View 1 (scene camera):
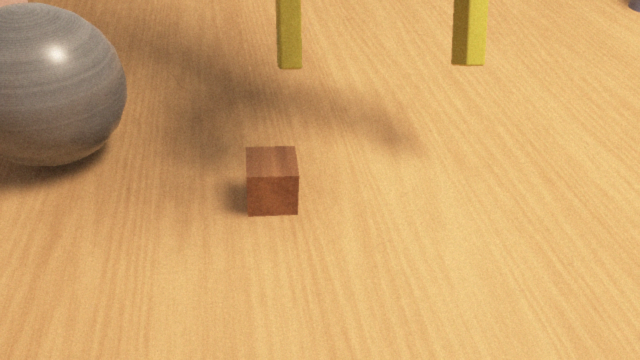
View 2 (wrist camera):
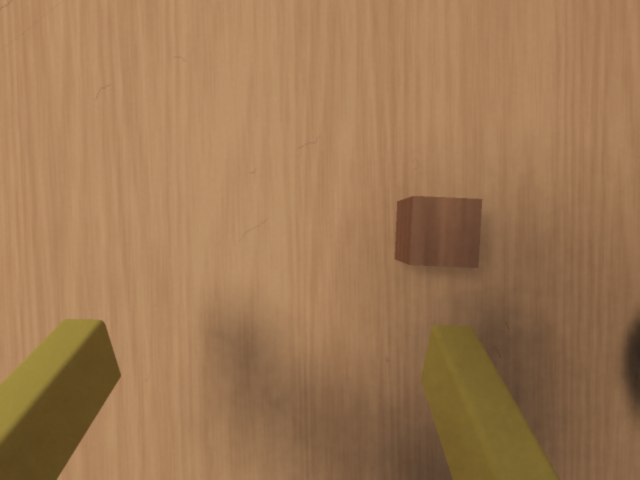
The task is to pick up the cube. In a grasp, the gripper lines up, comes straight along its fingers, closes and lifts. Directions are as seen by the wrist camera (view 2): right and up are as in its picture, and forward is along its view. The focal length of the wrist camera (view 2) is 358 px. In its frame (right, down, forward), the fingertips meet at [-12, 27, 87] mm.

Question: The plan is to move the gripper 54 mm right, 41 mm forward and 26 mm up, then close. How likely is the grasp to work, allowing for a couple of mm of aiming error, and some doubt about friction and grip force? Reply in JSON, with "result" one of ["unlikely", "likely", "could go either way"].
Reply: {"result": "likely"}
